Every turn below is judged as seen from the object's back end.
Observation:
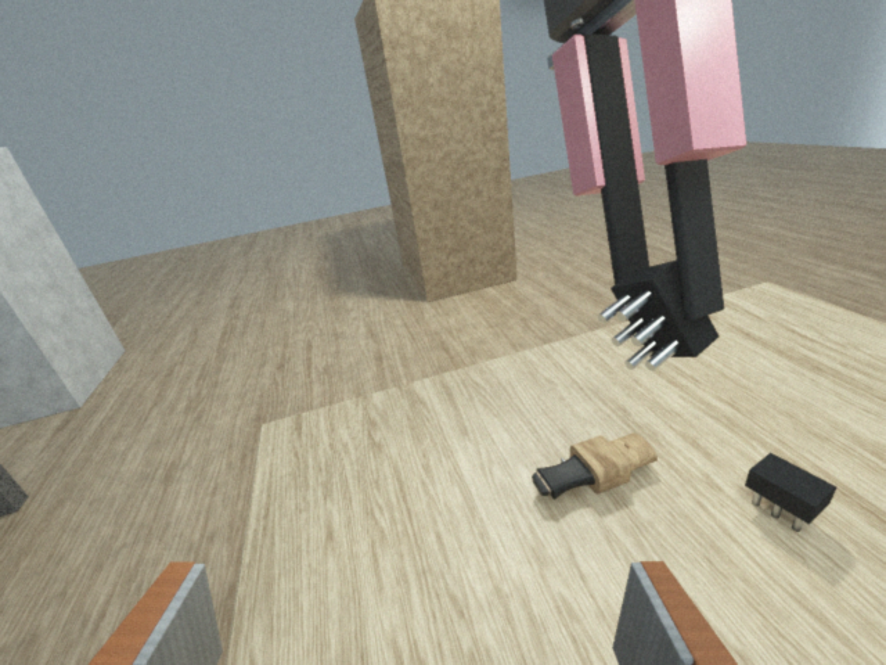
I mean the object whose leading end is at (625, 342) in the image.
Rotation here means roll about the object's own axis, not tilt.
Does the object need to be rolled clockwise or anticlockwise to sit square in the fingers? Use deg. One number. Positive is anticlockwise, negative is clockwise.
7.7
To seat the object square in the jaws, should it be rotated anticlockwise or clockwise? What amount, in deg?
anticlockwise, 7.7 deg
